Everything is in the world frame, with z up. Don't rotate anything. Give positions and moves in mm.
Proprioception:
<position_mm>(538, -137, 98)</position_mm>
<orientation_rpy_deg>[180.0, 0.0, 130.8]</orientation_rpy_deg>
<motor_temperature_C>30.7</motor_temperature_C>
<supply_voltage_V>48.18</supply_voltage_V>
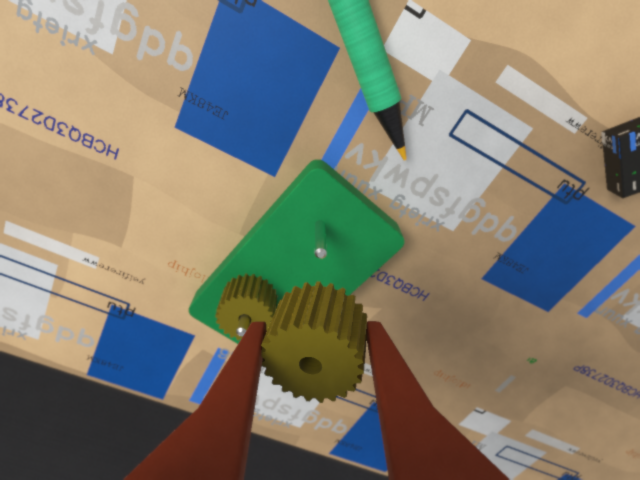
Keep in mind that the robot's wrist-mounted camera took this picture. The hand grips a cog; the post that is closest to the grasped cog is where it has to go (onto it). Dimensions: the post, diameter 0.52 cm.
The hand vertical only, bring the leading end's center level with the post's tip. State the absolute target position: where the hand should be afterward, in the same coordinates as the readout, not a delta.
(538, -137, 51)
